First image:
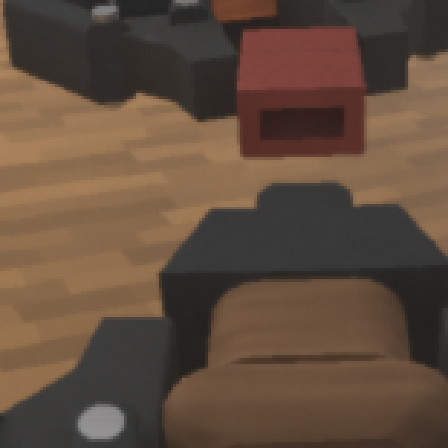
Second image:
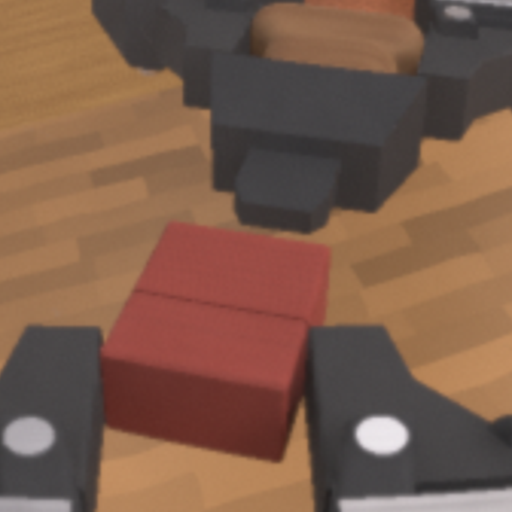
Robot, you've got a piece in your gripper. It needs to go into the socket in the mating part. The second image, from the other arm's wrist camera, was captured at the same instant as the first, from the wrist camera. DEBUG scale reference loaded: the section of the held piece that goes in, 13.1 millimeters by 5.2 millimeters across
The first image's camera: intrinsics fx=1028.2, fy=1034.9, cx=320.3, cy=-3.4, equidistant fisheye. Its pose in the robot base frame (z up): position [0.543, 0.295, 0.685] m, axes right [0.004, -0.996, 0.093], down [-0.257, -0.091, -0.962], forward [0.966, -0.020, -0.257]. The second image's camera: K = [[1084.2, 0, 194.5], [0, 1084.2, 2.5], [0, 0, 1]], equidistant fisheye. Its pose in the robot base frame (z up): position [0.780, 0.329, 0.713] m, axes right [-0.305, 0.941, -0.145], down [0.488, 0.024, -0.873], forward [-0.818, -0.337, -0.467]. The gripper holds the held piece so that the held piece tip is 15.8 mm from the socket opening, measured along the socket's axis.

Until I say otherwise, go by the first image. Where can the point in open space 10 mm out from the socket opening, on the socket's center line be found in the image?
[303, 155]

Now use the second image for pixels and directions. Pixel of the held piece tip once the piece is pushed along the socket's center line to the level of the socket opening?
[246, 292]

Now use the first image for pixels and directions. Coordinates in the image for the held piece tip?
[304, 194]

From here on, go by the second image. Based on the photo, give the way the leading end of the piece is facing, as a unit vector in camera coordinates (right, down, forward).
[-0.28, 0.40, -0.87]

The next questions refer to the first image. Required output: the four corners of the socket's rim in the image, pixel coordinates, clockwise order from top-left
[258, 109], [344, 106], [345, 137], [259, 140]

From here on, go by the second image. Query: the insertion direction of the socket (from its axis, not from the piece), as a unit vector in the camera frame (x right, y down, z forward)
[-0.28, 0.40, -0.87]

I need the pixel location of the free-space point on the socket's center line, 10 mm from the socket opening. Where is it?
[265, 225]

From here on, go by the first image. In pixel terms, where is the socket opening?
[302, 123]

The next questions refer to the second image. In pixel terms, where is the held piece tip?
[275, 218]

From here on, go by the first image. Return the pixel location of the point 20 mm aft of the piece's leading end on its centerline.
[306, 277]

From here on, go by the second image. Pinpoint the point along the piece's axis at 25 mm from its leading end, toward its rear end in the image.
[310, 124]

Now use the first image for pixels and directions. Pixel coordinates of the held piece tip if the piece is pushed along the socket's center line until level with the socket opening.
[302, 140]

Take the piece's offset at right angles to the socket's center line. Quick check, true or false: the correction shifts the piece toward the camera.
True

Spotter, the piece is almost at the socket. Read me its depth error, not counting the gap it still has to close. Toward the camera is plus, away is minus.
-3.0 mm

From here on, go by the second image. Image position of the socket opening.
[247, 272]

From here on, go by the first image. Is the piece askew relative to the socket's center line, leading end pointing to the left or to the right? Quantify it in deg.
0°

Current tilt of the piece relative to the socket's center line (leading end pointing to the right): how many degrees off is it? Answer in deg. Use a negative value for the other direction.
0
